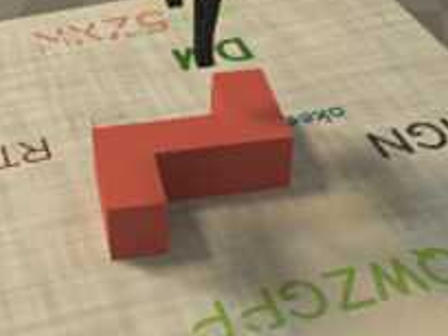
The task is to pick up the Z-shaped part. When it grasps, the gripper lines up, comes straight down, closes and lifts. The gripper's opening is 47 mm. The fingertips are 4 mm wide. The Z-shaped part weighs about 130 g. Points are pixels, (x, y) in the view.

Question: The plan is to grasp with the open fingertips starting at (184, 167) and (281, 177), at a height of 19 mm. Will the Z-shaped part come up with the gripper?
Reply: No.
